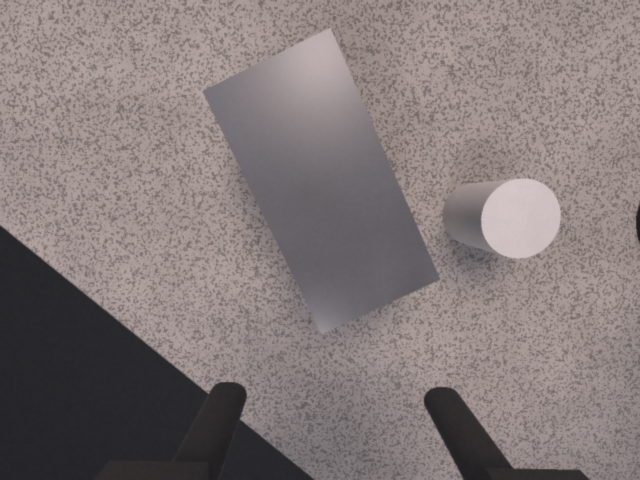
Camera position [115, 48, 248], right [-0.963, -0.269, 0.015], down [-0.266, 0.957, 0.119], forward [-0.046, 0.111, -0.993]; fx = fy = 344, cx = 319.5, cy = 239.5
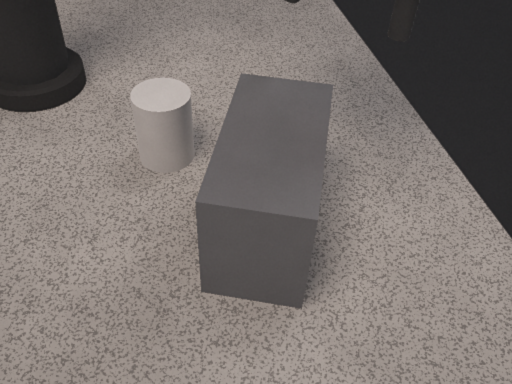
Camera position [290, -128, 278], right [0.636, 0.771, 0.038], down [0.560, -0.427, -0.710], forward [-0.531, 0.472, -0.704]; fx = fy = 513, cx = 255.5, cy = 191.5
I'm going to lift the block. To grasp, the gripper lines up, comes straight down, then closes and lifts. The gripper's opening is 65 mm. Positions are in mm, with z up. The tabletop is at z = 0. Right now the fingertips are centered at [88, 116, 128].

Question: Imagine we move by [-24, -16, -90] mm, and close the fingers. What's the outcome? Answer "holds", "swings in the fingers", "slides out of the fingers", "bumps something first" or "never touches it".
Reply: bumps something first
